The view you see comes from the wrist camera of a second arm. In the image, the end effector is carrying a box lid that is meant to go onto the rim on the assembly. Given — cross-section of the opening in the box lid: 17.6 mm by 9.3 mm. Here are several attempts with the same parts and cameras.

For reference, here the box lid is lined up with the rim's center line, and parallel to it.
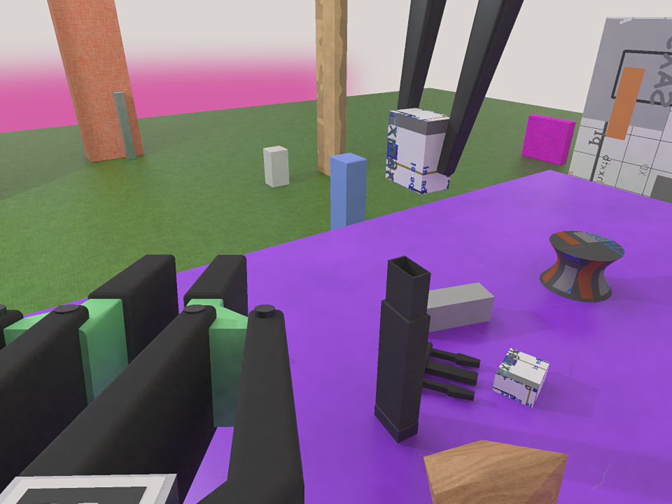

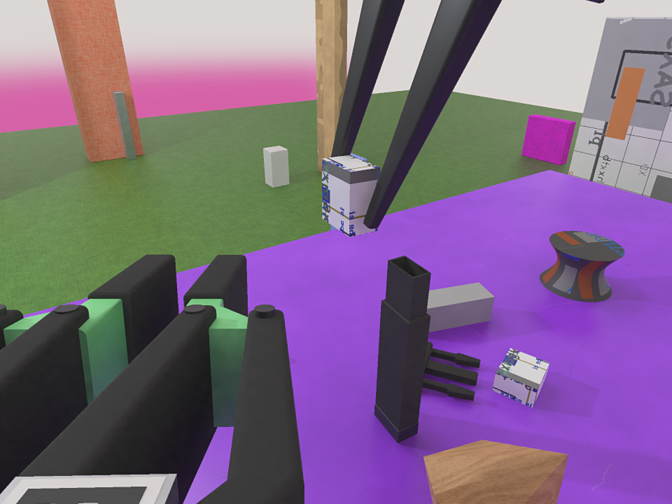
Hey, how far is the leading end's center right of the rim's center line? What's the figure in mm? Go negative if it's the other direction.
-24.3

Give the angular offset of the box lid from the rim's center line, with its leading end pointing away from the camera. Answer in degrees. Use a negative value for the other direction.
-2

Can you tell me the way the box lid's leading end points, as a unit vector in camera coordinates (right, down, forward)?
[0.00, 0.90, 0.43]

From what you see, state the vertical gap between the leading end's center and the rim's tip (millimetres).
16.4 mm

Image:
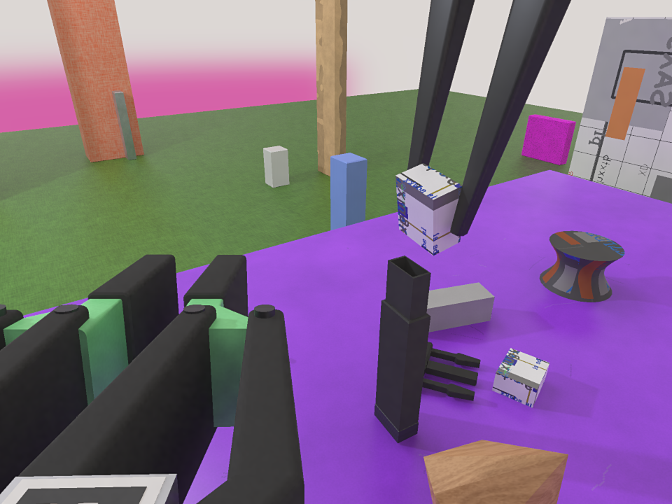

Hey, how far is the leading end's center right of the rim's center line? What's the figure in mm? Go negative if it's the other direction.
6.4

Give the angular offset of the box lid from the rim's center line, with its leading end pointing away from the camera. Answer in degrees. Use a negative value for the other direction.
14

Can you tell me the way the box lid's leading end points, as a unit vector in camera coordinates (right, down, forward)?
[0.14, 0.76, 0.63]

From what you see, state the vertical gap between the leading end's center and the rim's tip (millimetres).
14.3 mm

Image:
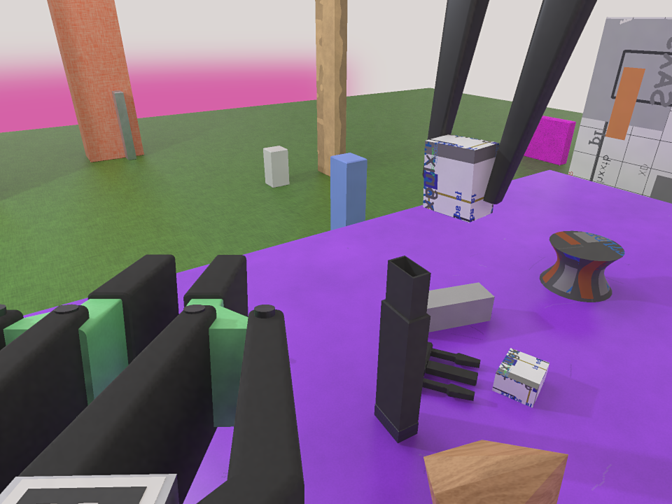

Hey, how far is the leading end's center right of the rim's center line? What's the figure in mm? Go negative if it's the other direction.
15.4

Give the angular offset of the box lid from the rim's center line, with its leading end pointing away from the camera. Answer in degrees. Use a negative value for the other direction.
0

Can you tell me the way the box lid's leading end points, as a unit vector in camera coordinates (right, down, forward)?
[0.06, 0.90, 0.44]

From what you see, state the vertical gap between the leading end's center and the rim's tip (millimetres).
27.1 mm

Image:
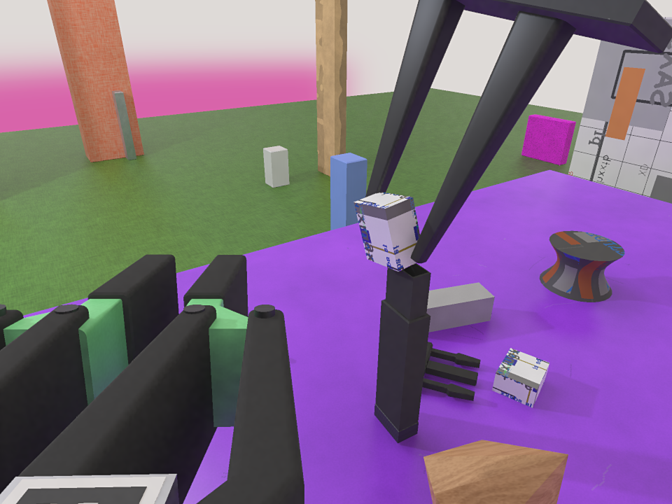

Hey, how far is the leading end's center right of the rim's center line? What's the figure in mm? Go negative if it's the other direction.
-5.7

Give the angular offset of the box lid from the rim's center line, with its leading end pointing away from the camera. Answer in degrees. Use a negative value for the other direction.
-4

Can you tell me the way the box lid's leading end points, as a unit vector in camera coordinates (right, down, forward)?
[0.23, 0.91, 0.35]

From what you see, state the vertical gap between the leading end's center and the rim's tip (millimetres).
4.5 mm

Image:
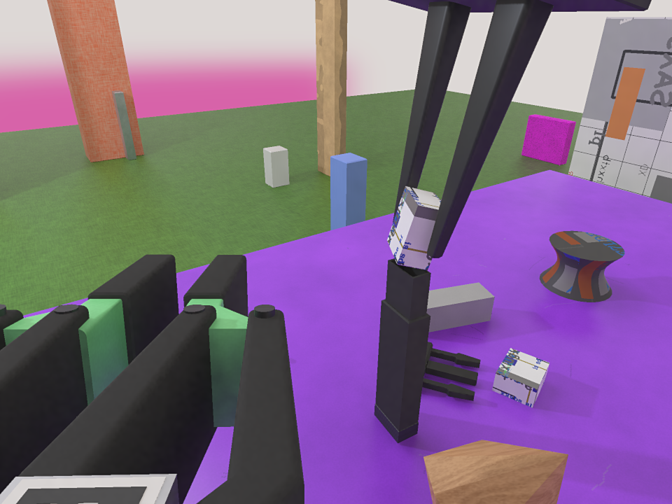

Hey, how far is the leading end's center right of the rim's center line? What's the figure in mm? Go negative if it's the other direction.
-1.4

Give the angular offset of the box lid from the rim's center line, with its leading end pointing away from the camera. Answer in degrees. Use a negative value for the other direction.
-4

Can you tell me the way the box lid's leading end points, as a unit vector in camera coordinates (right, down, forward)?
[-0.25, 0.87, 0.42]

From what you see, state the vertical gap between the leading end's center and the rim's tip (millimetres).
3.6 mm
